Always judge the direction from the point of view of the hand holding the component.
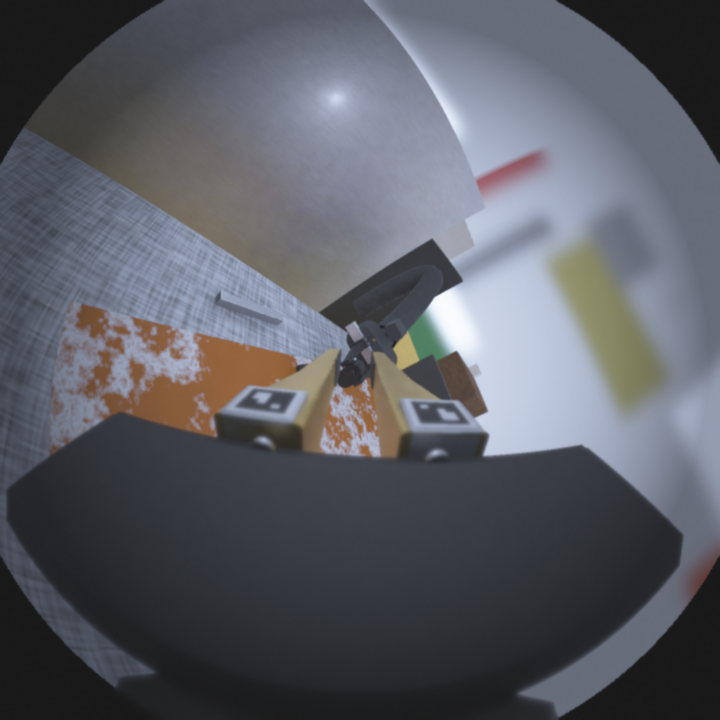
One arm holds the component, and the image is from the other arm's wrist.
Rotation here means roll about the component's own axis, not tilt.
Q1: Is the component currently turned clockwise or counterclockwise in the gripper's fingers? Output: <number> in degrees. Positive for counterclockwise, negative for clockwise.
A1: -15
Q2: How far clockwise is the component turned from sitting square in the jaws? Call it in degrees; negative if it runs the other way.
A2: +15
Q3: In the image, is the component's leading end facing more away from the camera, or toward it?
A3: toward
